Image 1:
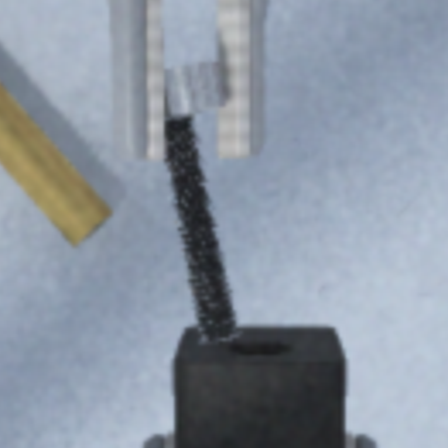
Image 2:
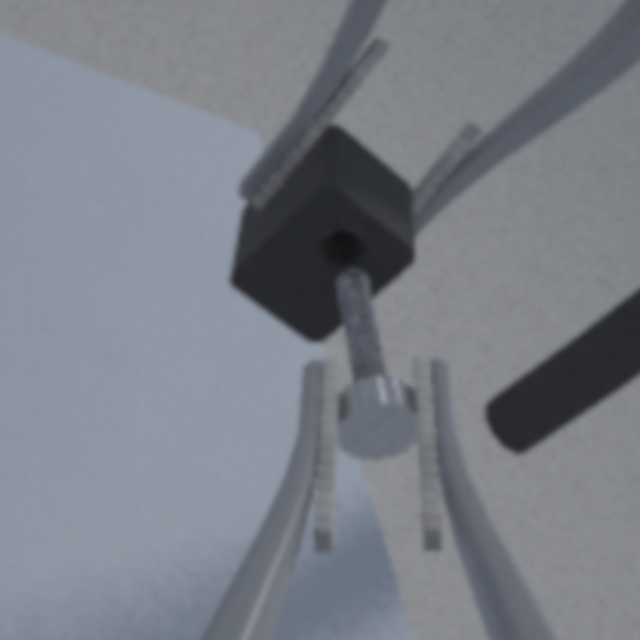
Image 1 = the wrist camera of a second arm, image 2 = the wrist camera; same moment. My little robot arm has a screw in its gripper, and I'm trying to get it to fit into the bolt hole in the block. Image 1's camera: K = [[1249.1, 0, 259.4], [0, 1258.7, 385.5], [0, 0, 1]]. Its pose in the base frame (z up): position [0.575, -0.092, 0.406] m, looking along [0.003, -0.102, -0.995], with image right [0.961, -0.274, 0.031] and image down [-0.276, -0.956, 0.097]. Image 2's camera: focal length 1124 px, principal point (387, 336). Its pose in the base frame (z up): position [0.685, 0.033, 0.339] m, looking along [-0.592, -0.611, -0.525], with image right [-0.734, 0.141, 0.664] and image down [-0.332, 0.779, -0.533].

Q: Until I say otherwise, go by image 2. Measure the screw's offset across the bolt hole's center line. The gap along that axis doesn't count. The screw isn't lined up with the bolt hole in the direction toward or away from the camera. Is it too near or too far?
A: Too far
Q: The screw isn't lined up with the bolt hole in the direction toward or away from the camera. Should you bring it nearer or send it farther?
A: Nearer
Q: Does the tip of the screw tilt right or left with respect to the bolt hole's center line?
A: Left
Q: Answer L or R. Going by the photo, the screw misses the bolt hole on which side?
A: R
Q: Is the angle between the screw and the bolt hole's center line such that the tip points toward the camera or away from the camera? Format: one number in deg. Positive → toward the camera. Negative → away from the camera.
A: 8
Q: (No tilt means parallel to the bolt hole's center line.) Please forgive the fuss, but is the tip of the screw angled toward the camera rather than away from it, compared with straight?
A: Yes
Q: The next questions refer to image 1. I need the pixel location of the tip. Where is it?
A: (220, 339)
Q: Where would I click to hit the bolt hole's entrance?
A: (260, 348)
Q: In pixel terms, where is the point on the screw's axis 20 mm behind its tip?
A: (190, 196)
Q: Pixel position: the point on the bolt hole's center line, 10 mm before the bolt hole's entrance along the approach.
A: (260, 275)
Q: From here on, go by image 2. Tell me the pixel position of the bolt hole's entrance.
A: (341, 250)
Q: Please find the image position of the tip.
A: (352, 281)
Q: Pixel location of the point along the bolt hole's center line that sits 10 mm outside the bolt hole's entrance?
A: (340, 281)
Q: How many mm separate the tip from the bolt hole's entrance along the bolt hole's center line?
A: 0.7 mm
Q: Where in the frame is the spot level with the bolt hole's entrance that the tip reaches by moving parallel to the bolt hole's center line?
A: (352, 279)
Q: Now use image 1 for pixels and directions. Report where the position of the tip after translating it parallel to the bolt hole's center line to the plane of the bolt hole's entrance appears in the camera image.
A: (220, 344)
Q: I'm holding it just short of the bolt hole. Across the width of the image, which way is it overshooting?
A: To the left.
